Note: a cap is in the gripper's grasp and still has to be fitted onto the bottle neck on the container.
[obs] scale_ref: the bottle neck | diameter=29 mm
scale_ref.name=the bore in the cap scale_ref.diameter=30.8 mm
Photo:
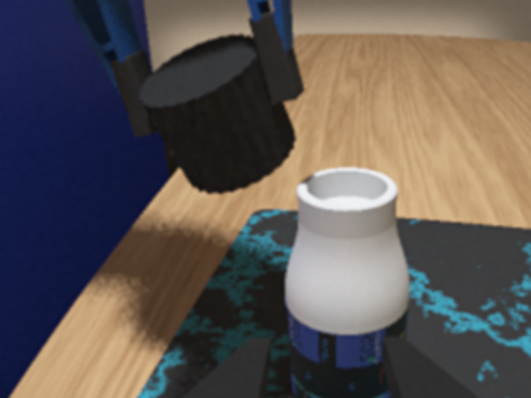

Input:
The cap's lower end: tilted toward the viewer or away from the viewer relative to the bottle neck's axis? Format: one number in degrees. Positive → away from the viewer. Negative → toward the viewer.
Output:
16
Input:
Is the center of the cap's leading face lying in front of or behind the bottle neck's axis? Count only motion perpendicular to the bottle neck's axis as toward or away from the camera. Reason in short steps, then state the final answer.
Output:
Lower end at [240, 153], bottle neck at [347, 186]
Gap along the axis ≈ 6.9 mm
Pushed straight on, it lands at [242, 173]
Its miss has a component of 18.6 px away from the viewer
Scale that way ≈ 1.31 px/mm
Offset = 18.6 / 1.31 = 14.2 mm
Answer: behind
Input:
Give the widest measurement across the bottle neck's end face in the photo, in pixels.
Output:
96 px
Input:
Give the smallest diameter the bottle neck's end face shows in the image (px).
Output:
39 px
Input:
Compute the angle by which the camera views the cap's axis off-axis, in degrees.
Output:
57 deg
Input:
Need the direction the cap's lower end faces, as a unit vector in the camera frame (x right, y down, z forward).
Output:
[0.30, 0.60, 0.74]
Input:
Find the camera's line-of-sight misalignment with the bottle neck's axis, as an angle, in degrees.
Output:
66 deg
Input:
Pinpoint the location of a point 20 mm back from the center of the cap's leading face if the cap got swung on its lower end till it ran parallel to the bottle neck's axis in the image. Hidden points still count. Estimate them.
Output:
[234, 90]
